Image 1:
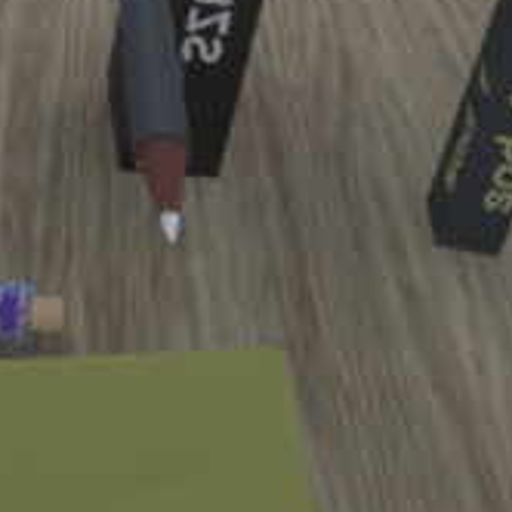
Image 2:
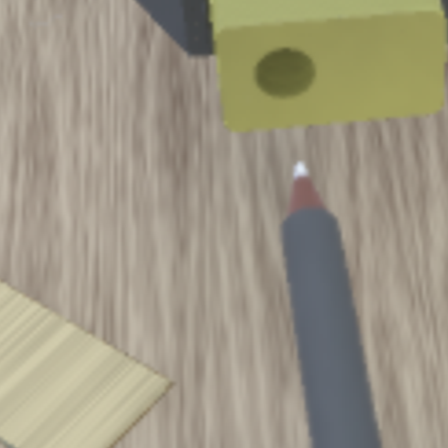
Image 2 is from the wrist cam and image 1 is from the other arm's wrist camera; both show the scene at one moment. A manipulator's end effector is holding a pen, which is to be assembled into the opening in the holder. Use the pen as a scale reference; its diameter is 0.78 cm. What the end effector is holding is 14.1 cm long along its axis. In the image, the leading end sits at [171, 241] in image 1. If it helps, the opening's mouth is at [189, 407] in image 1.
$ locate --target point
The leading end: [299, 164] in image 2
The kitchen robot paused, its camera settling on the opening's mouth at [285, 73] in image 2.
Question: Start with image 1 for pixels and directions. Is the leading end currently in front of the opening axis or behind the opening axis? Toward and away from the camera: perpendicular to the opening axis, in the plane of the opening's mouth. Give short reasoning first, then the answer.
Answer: Image 1: leading end at [171, 241], opening at [189, 407]
Image 2: leading end at [299, 164], opening at [285, 73]
Let g be the gap along the axis, d the offset away from image 1's camera, and s the offset to the right in image 1
s ≈ 0.2 mm
In image 1 it looks 19.5 mm out along the axis: 0.79 g - 0.62 d = 19.5
In image 2 it looks 12.7 mm out along the axis: 0.58 g + 0.8 d - 0.13 s = 12.7
Solving: g = 23.7 mm, d = -1.3 mm
Answer: in front

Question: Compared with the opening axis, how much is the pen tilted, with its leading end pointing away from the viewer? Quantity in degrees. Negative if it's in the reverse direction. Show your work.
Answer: Leading end at [171, 241]
30 mm back along its center line: [153, 81]
If it were straight, that would be at [154, 91]
The difference has a component of 10.3 px toward the viewer
At about 5.57 px/mm, that's 10.3 / 5.57 = 1.8 mm
Its rear end leans asin(1.8 / 30) = 3° that way, so its leading end points away from the viewer
Answer: 3

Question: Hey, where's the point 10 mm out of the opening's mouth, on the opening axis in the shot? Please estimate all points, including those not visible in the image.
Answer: [181, 335]

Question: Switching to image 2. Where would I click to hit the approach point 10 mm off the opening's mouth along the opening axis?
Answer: [291, 113]

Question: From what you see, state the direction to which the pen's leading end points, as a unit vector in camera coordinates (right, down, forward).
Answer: [-0.18, -0.62, 0.76]

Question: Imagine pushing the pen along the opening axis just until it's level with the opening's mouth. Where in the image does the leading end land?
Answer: [284, 66]

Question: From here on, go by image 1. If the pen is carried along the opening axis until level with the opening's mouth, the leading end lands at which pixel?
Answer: [190, 399]
